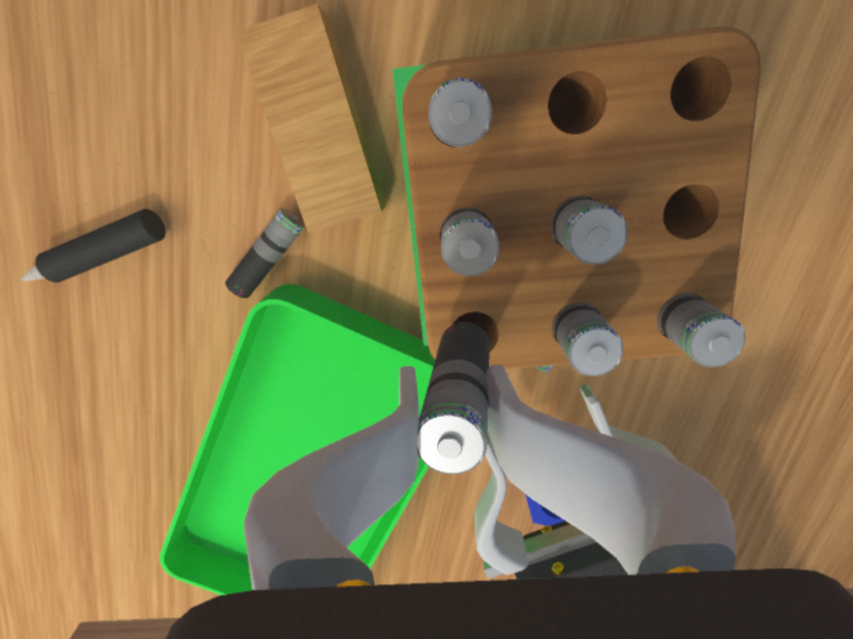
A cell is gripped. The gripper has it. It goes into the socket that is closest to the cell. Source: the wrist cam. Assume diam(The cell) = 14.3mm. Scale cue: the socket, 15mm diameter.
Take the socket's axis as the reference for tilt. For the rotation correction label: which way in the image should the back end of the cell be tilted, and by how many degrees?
Right, 5.8°
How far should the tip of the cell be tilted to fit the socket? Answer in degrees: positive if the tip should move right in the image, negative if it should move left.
-5.8°
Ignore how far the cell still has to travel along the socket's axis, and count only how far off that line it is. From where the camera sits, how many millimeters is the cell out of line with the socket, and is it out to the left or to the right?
3.1 mm, to the left
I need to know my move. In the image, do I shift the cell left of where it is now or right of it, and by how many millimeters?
Right of it, 3.1 mm
